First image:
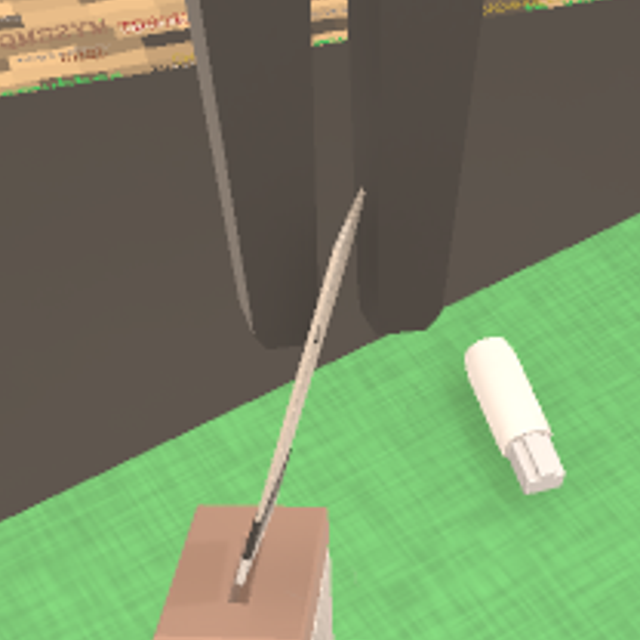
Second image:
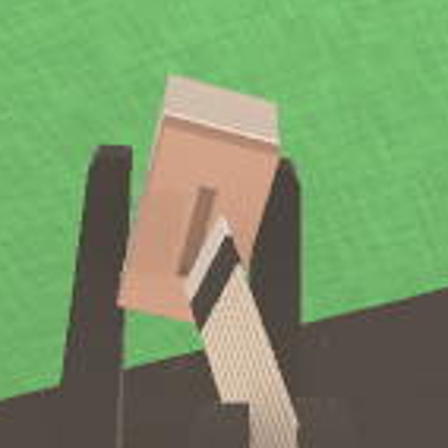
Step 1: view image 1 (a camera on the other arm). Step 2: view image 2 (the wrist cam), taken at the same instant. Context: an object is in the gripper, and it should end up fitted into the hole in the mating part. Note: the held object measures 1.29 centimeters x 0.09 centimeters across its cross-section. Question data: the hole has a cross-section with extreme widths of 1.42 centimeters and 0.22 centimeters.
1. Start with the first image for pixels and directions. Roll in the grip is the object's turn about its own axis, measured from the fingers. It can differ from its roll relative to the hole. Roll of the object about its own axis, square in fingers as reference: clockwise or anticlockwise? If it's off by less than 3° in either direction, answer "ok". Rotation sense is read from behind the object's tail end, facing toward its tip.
Clockwise

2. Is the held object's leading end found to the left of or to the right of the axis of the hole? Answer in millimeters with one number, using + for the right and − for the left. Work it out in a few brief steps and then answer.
Tip at (254, 545), hole at (245, 567)
Gap along the axis ≈ 3.4 mm
Pushed straight in, it lands at (256, 570)
Its miss has a component of 11.0 px to the right
Scale that way ≈ 8.56 px/mm
Offset = 11.0 / 8.56 = 1.3 mm
=> 1.3

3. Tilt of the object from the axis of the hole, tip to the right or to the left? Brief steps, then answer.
Tip at (254, 545)
30 mm back along its center line: (316, 335)
If it were straight, that would be at (233, 290)
The difference has a component of 77.3 px to the right
At about 10.09 px/mm, that's 77.3 / 10.09 = 7.7 mm
Its tail end leans asin(7.7 / 30) = 15° that way, so its tip points to the left
=> Left

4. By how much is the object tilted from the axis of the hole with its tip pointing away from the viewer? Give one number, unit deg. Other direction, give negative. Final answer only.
15

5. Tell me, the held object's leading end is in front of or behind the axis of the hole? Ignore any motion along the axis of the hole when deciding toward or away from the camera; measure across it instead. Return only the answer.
In front
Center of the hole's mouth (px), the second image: (195, 234)
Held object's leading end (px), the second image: (204, 251)
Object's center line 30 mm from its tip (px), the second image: (256, 406)
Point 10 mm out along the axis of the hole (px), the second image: (193, 265)
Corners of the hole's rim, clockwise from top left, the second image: (200, 187), (216, 191), (191, 279), (176, 275)
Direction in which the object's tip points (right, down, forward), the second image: [-0.28, -0.71, 0.65]
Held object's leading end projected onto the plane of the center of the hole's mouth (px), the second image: (204, 241)

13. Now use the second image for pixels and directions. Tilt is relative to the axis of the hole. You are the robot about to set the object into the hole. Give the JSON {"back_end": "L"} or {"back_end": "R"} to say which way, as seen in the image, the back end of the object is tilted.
{"back_end": "R"}

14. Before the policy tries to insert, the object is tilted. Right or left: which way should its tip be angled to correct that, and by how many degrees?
Right, 15 degrees

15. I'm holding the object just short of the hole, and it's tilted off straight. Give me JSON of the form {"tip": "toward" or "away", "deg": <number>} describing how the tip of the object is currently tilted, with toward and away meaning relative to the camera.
{"tip": "toward", "deg": 15}
